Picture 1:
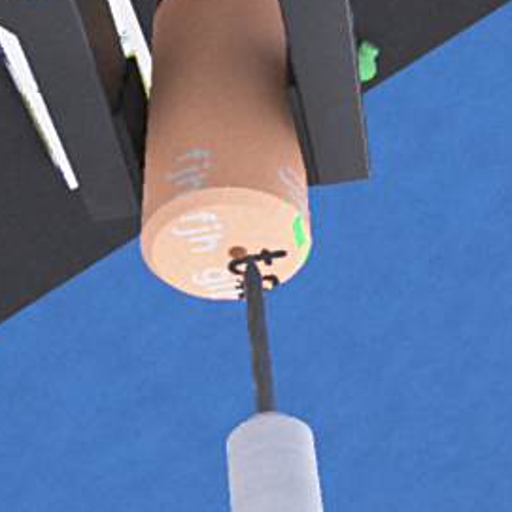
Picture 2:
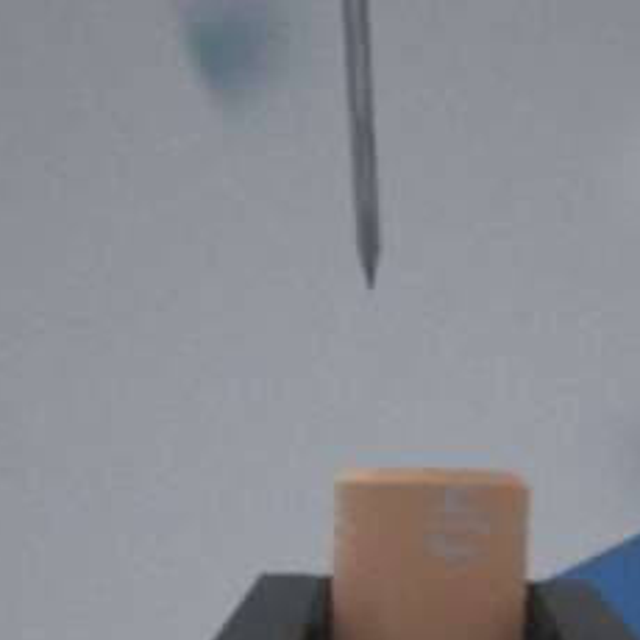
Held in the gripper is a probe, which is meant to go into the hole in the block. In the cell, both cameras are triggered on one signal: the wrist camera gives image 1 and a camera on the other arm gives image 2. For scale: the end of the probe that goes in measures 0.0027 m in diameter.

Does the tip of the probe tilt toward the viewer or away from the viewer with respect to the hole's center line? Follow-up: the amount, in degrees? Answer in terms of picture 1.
3° away
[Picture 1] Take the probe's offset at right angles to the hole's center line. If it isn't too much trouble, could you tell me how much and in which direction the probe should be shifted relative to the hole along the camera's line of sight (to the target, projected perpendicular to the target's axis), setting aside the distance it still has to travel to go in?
22.2 mm away from the camera
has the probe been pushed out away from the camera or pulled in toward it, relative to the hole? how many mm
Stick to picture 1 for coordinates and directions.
pulled in toward the camera, 22.2 mm
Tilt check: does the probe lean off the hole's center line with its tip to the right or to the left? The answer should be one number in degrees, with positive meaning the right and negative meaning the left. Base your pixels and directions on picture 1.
-3
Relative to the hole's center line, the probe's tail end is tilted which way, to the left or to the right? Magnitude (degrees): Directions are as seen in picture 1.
3° right
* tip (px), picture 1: (250, 254)
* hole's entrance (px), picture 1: (237, 252)
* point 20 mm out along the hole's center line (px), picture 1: (239, 353)
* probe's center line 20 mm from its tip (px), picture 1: (262, 368)
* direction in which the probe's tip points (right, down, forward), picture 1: [-0.11, -0.64, 0.76]
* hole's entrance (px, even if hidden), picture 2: (418, 470)
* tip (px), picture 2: (370, 290)
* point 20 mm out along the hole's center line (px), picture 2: (421, 320)
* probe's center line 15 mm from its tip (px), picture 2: (362, 135)
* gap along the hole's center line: 18.6 mm
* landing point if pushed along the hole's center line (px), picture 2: (369, 463)
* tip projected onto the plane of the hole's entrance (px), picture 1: (247, 159)
